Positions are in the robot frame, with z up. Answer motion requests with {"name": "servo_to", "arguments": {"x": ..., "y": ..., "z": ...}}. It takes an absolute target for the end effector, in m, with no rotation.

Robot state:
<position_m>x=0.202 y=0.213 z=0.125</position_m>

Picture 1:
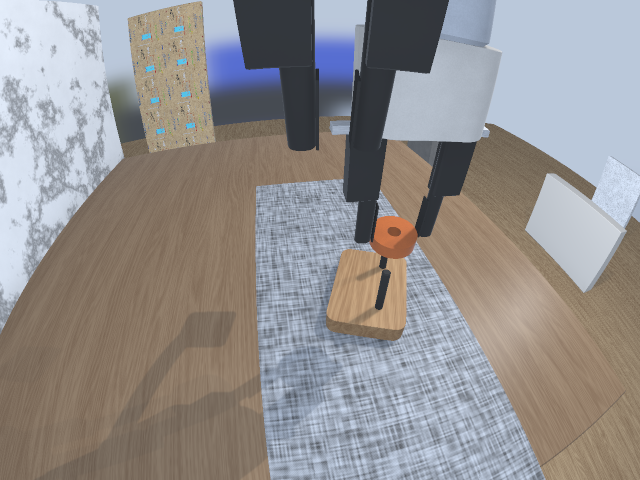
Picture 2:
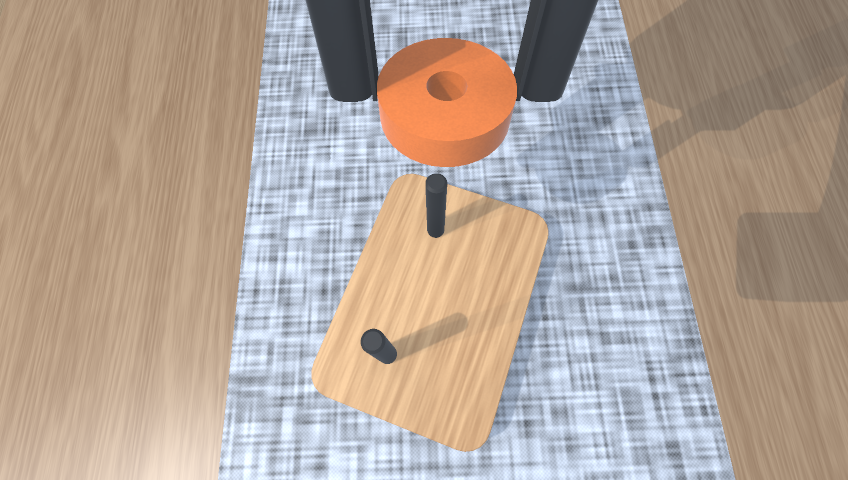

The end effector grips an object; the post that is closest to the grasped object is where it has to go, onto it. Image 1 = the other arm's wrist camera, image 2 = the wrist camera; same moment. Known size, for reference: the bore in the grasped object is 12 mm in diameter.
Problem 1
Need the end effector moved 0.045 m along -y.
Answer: {"name": "servo_to", "arguments": {"x": 0.202, "y": 0.168, "z": 0.125}}
